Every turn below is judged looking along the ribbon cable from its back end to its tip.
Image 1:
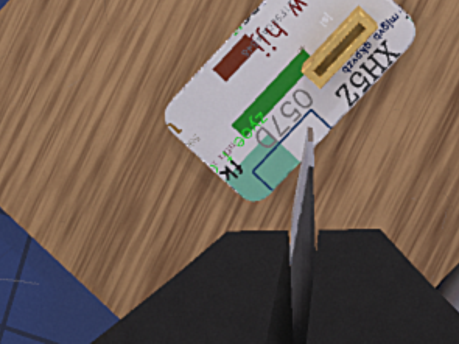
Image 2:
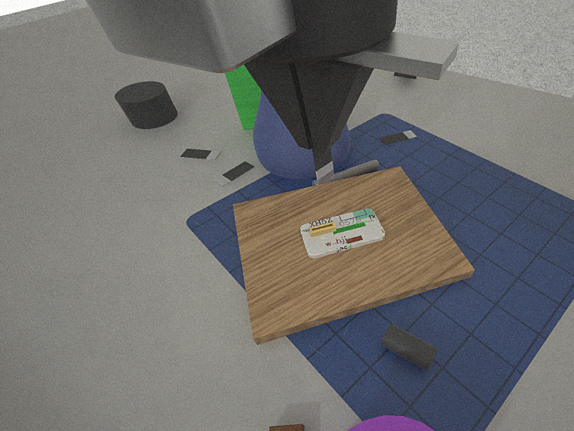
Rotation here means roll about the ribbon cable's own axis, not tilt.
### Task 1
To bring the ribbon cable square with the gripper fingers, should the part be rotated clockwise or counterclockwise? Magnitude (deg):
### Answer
Counterclockwise, 12°
